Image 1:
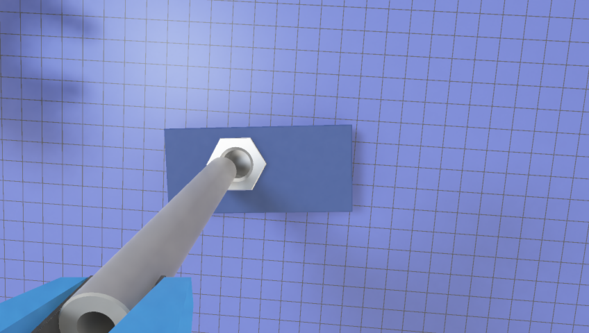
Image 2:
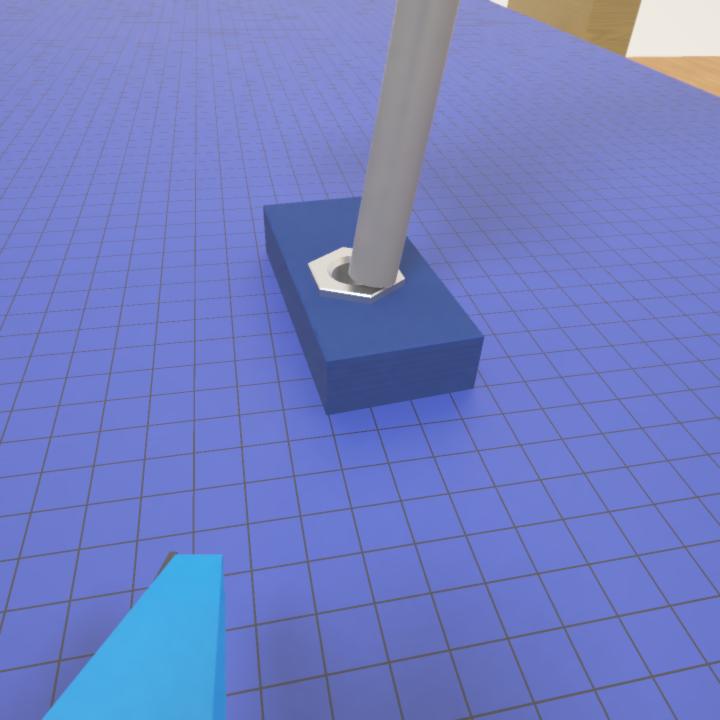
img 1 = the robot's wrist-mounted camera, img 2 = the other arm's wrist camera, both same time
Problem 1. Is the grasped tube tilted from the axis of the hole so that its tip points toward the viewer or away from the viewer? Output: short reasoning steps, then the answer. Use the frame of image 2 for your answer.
If it were straight, the grasped tube would be seen about 59° from end-on
It's seen about 65° from end-on
Its tail end leans 65 - 59 = 6° away from the viewer, so its tip points toward the viewer
Answer: toward
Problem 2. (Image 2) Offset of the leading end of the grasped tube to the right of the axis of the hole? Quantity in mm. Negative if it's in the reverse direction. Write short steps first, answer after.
Tip at (372, 276), hole at (355, 269)
Gap along the axis ≈ 1.3 mm
Pushed straight in, it lands at (372, 279)
Its miss has a component of 16.5 px to the right
Scale that way ≈ 3.31 px/mm
Offset = 16.5 / 3.31 = 5.0 mm
Answer: 5.0
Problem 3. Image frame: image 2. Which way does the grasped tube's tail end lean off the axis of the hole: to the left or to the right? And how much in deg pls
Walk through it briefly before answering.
Tip at (372, 276)
50 mm back along its center line: (408, 97)
If it were straight, that would be at (382, 98)
The difference has a component of 26.9 px to the right
At about 4.04 px/mm, that's 26.9 / 4.04 = 6.7 mm
Its tail end leans asin(6.7 / 50) = 8° that way, so its tip points to the left
Answer: 8° right
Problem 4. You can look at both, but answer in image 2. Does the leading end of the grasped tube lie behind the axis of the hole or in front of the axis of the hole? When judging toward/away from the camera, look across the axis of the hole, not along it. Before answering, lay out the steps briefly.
Image 2: tip at (372, 276), hole at (355, 269)
Image 1: tip at (222, 170), hole at (235, 164)
Let g be the gap along the axis, d the offset away from image 2's camera, and s the offset to the right in image 2
s ≈ 5.0 mm
In image 2 it looks -1.7 mm out along the axis: 0.87 g + 0.5 d - 0.01 s = -1.7
In image 1 it looks 7.5 mm out along the axis: 0.23 g - 0.75 d + 0.63 s = 7.5
Solving: g = 1.2 mm, d = -5.4 mm
Answer: in front
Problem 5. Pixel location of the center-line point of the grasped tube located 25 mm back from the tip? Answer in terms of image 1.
(210, 185)
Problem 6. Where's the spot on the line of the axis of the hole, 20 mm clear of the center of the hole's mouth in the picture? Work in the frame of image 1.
(226, 168)
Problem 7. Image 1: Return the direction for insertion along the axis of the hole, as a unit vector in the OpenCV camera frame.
[0.04, -0.10, 0.99]
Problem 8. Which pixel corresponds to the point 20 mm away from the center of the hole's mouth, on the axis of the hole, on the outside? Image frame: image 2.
(358, 208)
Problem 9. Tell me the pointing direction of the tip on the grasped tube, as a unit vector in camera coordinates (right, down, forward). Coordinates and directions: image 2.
[-0.17, 0.82, 0.55]
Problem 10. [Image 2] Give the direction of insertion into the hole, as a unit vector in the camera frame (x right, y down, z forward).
[-0.04, 0.78, 0.63]
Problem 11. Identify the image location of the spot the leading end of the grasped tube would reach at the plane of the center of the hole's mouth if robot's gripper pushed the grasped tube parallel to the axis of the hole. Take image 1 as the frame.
(222, 170)
